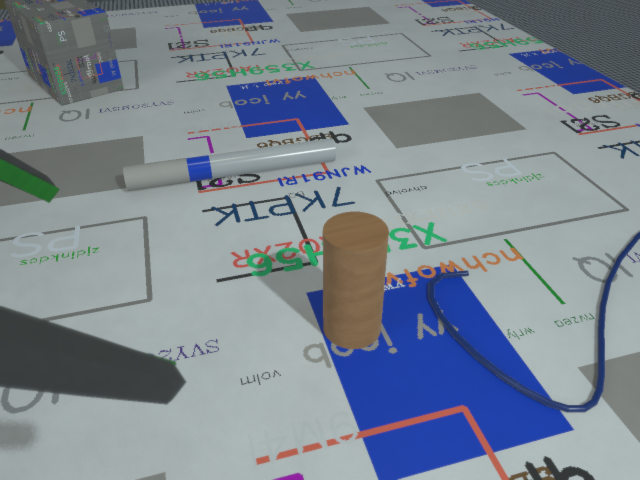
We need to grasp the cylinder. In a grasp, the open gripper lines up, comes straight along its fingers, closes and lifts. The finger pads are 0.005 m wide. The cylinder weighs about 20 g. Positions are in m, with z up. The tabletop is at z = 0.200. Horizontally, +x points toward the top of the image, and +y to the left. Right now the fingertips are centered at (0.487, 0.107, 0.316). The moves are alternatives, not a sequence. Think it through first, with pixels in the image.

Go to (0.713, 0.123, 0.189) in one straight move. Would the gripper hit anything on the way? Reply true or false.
Path of the gripper's tip: (100, 267) to (225, 195)
Height above the table: 0.116 m to -0.011 m
After 0.216 m, a finger hits the marker at (183, 172).
Answer: true

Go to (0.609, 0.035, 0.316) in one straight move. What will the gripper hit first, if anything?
Path of the gripper's tip: (100, 267) to (378, 66)
Height above the table: 0.116 m to 0.116 m
Nothing is in the way.
Answer: Nothing

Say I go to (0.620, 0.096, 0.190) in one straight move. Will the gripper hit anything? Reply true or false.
Path of the gripper's tip: (100, 267) to (252, 287)
Height above the table: 0.116 m to -0.010 m
After 0.167 m, a finger hits the table at (282, 330).
Answer: true

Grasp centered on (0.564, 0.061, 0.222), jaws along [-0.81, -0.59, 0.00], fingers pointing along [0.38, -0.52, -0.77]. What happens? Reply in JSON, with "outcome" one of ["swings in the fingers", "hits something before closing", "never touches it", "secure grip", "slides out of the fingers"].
Open fingertips: (270, 275) and (368, 372)
Their height above the table: 0.022 m
Way in: clear.
Between the pads: nothing. They close 0.011 m to the side of it.
Answer: {"outcome": "never touches it"}

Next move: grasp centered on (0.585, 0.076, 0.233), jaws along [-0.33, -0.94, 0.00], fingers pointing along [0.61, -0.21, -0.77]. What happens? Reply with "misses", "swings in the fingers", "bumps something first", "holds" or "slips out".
Open fingertips: (211, 251) and (359, 284)
Their height above the table: 0.033 m
Way in: a finger hits the cylinder at (355, 274).
Answer: bumps something first

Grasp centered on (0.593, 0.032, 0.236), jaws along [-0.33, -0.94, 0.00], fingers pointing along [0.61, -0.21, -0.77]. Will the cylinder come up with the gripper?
Open fingertips: (304, 235) and (457, 267)
Their height above the table: 0.036 m
Way in: clear.
The fingers overlap it by 0.030 m from their tips.
Width at the pads: 0.028 m
Once gripped, the pads press on it about 5° from head-on.
Weight: about 20 g
Center of mass: (353, 282)
The pads can hold that.
Answer: Yes

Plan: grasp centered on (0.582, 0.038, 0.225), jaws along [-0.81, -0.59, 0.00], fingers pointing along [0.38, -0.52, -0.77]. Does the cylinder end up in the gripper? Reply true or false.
Open fingertips: (318, 246) and (421, 332)
Their height above the table: 0.025 m
Way in: clear.
The fingers overlap it by 0.032 m from their tips.
Width at the pads: 0.027 m
Once gripped, the pads press on it head-on.
Weight: about 20 g
Center of mass: (353, 282)
The pads can hold that.
Answer: true

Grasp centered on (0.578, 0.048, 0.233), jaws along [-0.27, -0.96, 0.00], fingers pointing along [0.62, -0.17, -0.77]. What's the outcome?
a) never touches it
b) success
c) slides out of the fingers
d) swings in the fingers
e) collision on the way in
Open fingertips: (266, 264) and (425, 292)
Their height above the table: 0.033 m
Way in: clear.
The fingers overlap it by 0.019 m from their tips.
Width at the pads: 0.026 m
Once gripped, the pads press on it about 10° from head-on.
Weight: about 20 g
Center of mass: (353, 282)
The pads can hold that.
Answer: b
